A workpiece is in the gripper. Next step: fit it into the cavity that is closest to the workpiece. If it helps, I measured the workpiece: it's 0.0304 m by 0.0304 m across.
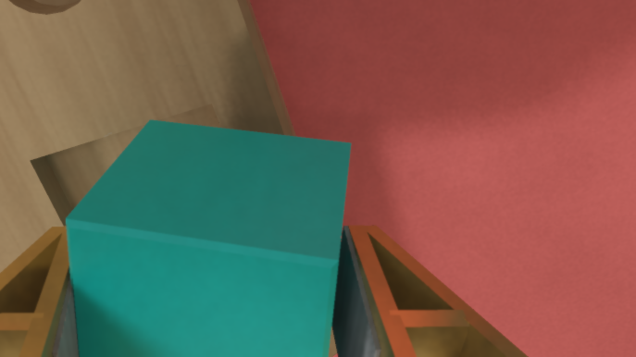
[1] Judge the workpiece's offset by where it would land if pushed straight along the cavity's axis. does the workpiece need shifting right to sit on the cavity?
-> no
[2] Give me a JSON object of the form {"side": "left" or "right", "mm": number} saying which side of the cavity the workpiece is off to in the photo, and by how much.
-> {"side": "right", "mm": 14.9}
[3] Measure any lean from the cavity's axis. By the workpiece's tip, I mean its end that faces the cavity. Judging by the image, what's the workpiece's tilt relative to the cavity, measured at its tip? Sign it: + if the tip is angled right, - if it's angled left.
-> 11°
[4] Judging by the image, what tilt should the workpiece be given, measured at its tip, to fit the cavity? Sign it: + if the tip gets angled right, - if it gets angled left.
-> -11°
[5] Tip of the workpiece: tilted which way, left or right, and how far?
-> 11° to the right
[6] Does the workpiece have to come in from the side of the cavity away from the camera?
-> No
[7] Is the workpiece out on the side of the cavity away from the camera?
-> No
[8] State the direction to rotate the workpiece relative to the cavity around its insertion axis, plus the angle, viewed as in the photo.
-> counterclockwise, 21°
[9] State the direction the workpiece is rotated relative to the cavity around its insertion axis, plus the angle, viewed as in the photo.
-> clockwise, 21°
